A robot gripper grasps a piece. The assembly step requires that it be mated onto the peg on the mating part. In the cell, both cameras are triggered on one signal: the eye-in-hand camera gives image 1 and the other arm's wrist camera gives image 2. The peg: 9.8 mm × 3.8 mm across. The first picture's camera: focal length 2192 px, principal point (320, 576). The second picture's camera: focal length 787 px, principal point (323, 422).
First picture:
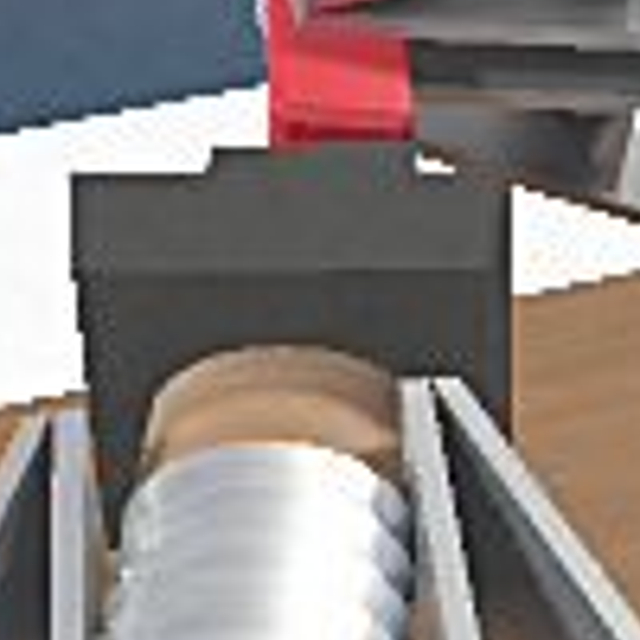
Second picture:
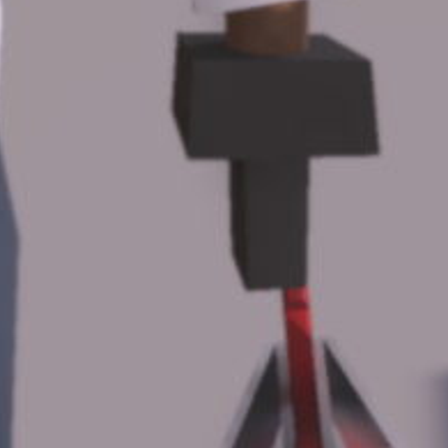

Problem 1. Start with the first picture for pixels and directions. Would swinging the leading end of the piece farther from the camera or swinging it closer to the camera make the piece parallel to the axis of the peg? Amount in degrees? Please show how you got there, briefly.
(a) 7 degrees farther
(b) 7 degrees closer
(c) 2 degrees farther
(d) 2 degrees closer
Leading end at (317, 196)
30 mm back along its center line: (284, 432)
If it were straight, that would be at (333, 476)
The difference has a component of 44.6 px closer to the camera
At about 13.07 px/mm, that's 44.6 / 13.07 = 3.4 mm
Its tail end leans asin(3.4 / 30) = 7° that way, so its leading end points farther from the camera
Answer: b
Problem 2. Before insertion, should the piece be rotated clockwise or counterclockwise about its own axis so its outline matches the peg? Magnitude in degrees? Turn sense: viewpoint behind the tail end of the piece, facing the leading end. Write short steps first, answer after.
Across its leading end, its midline runs from (213, 197) to (421, 195)
Matched to the peg, that would run from (213, 182) to (420, 210)
So it's rolled about 9° counterclockwise
Answer: Clockwise, 9 degrees
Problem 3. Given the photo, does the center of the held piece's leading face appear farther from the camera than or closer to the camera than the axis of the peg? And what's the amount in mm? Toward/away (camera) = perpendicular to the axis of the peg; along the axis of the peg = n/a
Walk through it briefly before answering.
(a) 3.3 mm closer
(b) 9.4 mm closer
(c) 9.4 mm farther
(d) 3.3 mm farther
The first picture: leading end at (317, 196), peg at (342, 138)
The second picture: leading end at (267, 270), peg at (294, 286)
Let g be the gap along the axis, d the offset away from the first picture's camera, and s the offset to the right in the first picture
s ≈ -2.0 mm
In the first picture it looks 3.8 mm out along the axis: 0.53 g + 0.85 d + 0.01 s = 3.8
In the second picture it looks 2.4 mm out along the axis: 0.87 g - 0.08 d - 0.48 s = 2.4
Solving: g = 2.0 mm, d = 3.3 mm
Answer: d
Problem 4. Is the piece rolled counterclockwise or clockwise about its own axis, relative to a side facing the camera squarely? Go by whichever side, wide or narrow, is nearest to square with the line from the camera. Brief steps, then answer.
Across its leading end, its midline runs from (213, 197) to (421, 195)
Square to the camera, that would run from (213, 181) to (420, 211)
So it's rolled about 10° counterclockwise
Answer: Counterclockwise
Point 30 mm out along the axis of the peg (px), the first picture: (363, 410)
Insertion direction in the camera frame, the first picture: [-0.03, -0.68, 0.73]
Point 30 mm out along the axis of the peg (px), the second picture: (274, 55)
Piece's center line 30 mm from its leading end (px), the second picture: (266, 30)
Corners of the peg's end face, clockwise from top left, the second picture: (285, 272), (301, 271), (304, 300), (287, 301)
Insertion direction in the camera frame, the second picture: [0.05, 0.77, 0.63]
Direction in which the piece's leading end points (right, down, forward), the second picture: [-0.03, 0.84, 0.54]
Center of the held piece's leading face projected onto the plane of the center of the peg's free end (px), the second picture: (268, 283)
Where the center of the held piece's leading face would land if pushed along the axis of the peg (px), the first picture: (316, 180)
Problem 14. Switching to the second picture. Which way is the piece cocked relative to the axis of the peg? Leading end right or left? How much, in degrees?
Left, 6 degrees
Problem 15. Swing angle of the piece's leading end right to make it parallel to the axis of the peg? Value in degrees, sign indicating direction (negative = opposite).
6
